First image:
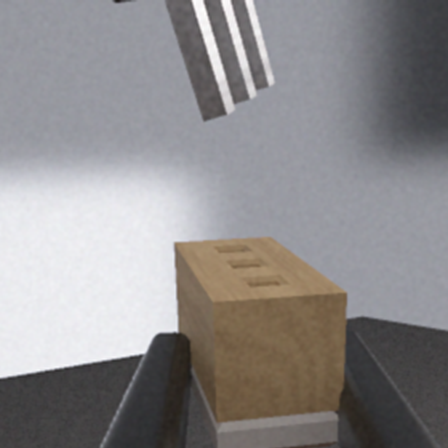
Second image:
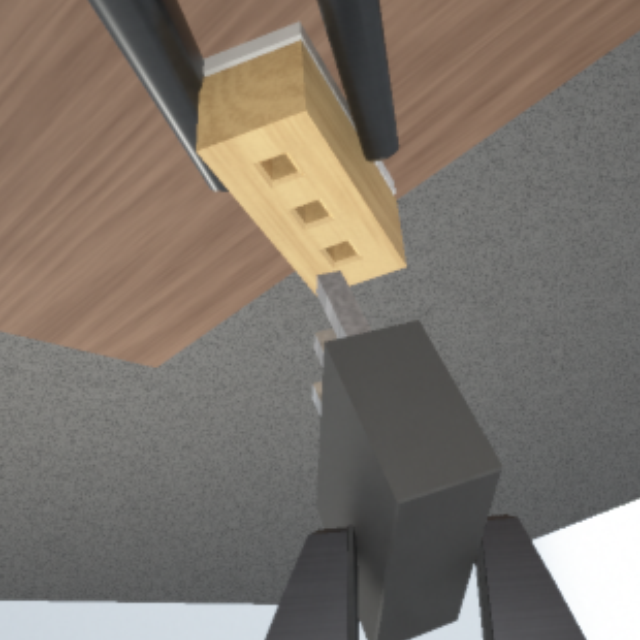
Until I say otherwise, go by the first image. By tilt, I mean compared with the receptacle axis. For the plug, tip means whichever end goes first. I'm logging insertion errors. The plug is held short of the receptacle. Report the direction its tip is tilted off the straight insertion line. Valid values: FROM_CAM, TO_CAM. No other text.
FROM_CAM
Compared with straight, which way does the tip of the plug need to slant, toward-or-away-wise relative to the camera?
Toward the camera
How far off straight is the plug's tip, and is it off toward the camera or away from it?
4°, away from the camera
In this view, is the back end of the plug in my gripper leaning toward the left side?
Yes
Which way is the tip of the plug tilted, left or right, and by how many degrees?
Right, 17 degrees
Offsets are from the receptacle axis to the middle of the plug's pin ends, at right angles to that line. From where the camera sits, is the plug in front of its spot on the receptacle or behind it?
behind
